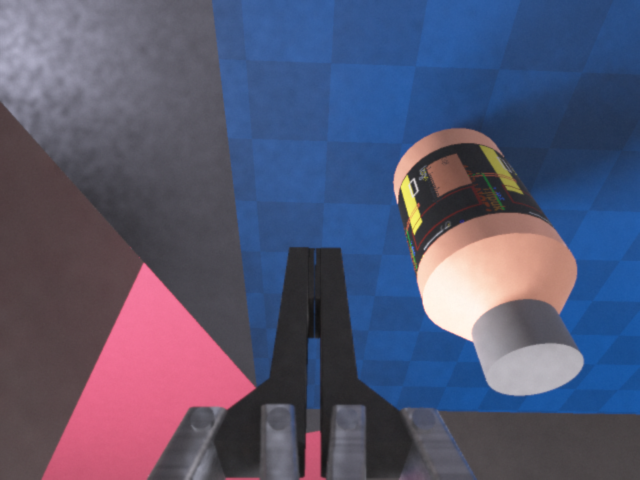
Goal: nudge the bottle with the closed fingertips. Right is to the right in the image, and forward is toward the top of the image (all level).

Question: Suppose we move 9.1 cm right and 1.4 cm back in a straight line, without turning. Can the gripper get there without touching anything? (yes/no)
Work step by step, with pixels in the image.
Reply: Path of the gripper's tip: [314, 268] to [583, 298]
Height above the table: 8.7 cm to 8.7 cm
After 4.2 cm, a finger hits the bottle at [457, 301].
Answer: no
